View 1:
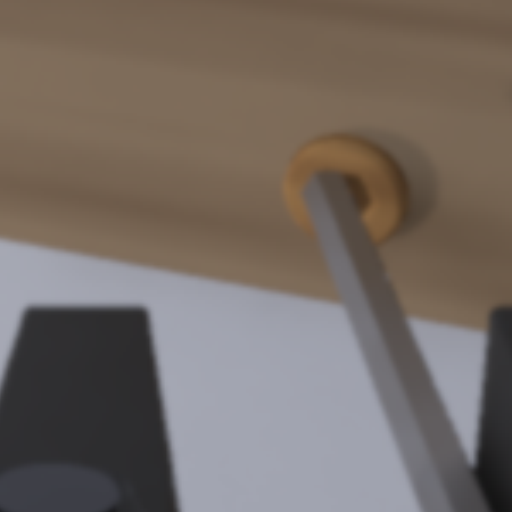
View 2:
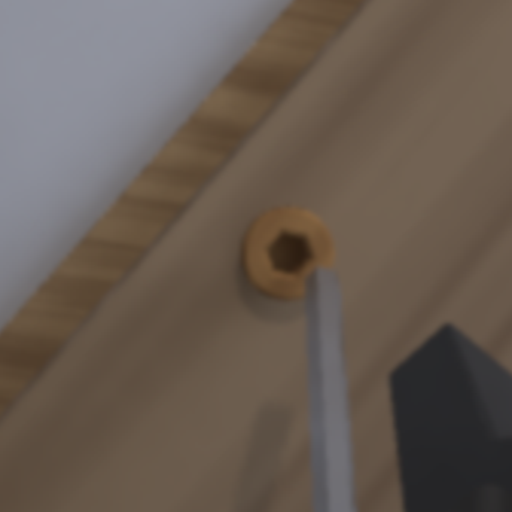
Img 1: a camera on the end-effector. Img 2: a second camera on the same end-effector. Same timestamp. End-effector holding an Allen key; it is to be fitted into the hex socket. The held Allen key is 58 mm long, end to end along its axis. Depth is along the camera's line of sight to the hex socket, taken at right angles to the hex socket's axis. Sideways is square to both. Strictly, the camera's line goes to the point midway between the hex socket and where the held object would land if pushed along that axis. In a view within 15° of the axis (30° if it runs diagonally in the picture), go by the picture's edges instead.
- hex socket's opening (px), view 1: [342, 199]
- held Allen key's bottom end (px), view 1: [325, 191]
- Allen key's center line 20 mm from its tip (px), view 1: [373, 308]
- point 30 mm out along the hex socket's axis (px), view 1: [188, 469]
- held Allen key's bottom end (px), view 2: [322, 280]
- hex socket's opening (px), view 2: [288, 254]
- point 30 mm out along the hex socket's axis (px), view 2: [338, 273]
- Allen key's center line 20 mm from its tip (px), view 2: [329, 410]
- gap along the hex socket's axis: 0.43 cm
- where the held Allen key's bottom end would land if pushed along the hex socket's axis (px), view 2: [315, 277]
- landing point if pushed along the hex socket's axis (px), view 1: [345, 157]

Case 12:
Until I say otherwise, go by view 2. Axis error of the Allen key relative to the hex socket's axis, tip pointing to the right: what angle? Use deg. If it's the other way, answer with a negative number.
+5

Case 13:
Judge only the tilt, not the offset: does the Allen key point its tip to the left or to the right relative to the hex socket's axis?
right

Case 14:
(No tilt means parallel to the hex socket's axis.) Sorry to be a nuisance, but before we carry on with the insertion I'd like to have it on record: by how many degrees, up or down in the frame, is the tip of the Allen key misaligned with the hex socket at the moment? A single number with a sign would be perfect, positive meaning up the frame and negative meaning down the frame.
+27°

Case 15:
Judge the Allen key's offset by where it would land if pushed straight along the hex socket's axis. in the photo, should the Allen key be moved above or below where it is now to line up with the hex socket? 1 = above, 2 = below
1

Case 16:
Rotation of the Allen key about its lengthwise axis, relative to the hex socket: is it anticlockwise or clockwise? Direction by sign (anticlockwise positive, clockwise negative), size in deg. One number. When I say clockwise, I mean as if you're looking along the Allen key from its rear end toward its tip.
-1
